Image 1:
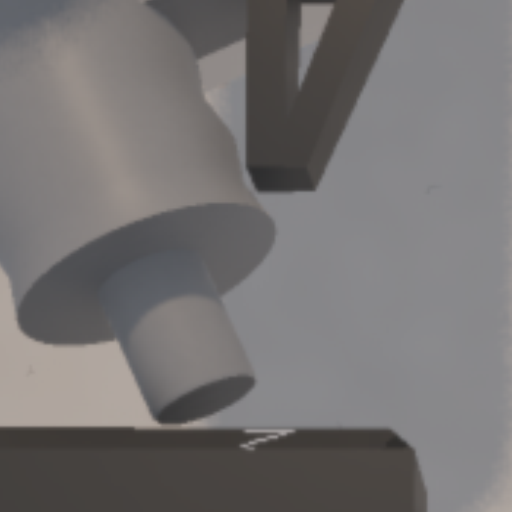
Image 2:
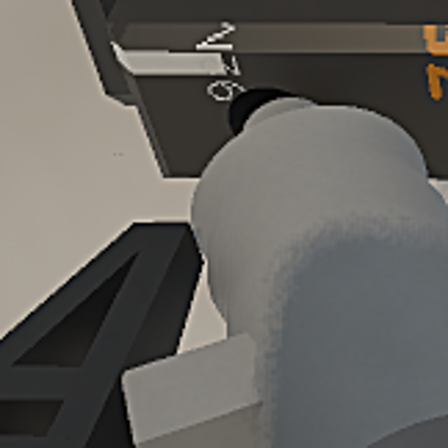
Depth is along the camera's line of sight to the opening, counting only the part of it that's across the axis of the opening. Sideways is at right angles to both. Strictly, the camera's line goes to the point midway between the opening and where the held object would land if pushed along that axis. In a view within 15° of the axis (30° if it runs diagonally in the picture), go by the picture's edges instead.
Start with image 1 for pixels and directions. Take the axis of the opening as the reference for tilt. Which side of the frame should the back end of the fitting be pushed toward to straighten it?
Right
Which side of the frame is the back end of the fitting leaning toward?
Left
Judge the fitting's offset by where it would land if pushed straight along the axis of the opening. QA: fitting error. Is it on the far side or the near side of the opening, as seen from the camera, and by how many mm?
Near side, 1.4 mm
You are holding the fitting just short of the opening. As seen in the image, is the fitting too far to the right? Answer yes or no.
No
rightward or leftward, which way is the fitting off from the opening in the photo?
leftward
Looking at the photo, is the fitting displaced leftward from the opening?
Yes
